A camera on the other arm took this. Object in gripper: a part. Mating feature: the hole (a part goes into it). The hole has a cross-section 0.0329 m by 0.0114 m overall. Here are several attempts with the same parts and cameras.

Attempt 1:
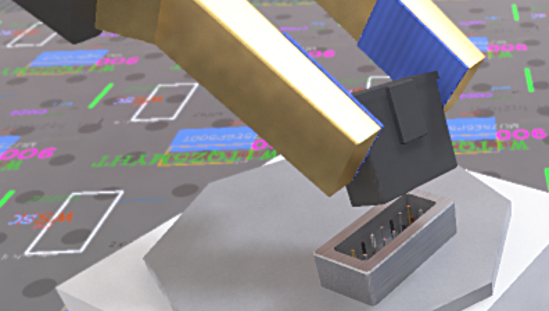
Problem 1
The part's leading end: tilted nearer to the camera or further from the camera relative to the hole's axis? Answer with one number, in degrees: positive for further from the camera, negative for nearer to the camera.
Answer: -19

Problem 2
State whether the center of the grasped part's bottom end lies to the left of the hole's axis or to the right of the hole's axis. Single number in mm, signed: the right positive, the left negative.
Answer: 6.8

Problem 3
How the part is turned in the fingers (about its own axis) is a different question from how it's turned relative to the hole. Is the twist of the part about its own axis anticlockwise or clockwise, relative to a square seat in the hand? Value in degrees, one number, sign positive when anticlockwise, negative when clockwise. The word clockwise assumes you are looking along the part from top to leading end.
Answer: 2

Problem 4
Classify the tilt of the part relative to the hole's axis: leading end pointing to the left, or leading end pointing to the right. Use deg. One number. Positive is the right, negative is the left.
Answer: 8

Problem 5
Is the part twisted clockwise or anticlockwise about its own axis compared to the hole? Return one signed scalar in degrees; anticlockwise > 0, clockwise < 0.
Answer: 2

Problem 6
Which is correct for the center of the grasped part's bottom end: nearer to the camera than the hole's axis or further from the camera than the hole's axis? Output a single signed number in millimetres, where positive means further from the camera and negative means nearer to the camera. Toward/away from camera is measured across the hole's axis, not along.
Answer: -7.1
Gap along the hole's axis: 15.3 mm

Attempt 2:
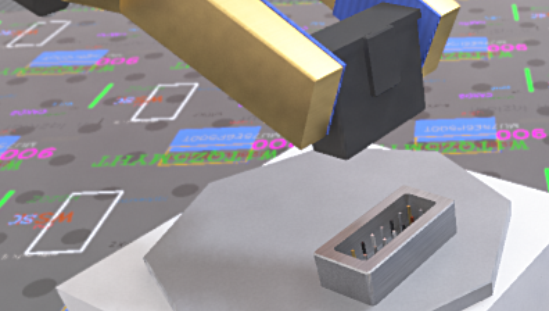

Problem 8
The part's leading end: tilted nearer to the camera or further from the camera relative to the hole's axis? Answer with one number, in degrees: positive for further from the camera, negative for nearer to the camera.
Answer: 0

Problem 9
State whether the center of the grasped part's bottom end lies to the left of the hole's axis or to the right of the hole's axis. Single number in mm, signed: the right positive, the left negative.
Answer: 0.0

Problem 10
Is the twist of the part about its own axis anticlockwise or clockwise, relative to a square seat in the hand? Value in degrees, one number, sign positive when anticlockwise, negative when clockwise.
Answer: 0

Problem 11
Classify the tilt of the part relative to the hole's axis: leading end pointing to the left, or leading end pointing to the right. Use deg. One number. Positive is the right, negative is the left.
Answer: 0

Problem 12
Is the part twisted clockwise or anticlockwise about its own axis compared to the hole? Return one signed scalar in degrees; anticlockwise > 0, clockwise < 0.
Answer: 0

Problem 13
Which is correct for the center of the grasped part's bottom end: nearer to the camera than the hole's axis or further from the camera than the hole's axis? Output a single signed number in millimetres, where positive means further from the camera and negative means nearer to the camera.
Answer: 0.0
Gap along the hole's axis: 28.3 mm

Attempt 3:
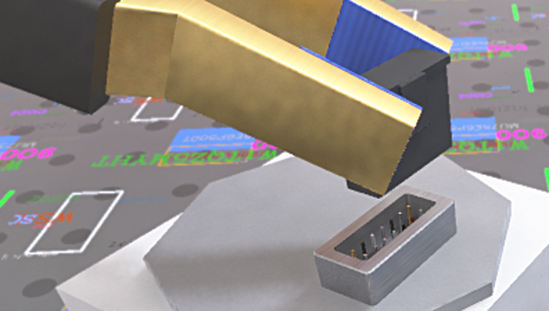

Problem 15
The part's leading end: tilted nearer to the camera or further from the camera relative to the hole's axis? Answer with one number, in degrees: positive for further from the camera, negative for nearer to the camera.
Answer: 0

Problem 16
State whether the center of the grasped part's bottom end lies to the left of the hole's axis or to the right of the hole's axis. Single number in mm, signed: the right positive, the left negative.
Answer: 6.2

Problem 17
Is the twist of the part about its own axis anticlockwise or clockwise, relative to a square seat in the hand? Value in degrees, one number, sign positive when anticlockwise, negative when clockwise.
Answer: -25

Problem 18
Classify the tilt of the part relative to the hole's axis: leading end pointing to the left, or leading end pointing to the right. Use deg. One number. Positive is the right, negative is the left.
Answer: 0

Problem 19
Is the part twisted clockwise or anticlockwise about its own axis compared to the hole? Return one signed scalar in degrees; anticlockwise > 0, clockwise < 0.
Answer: -1

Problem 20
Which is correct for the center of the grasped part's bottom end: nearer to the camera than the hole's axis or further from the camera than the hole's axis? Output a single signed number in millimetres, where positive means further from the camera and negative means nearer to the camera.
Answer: 1.4
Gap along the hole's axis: 16.4 mm

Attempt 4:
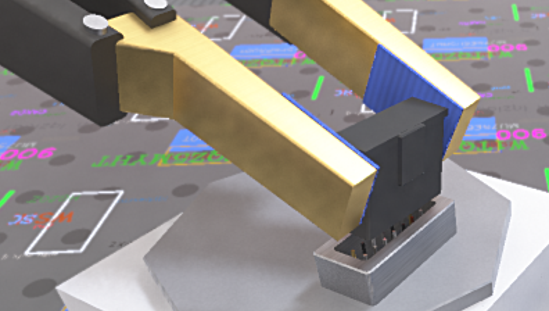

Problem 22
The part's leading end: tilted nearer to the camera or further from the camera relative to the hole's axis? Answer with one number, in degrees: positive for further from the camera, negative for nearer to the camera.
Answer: -1

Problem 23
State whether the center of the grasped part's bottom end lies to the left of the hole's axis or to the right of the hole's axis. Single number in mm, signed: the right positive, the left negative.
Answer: 1.9

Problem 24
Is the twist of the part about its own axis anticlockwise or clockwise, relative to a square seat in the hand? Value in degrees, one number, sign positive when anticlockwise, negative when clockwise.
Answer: 0

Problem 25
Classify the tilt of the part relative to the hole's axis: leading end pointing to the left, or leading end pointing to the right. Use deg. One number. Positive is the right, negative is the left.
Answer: -7

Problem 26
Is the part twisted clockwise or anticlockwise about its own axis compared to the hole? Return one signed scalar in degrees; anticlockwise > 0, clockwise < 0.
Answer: 0

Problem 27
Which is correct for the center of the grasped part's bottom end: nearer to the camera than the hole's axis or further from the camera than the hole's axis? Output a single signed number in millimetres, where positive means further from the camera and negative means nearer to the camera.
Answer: -1.8
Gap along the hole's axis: 5.7 mm
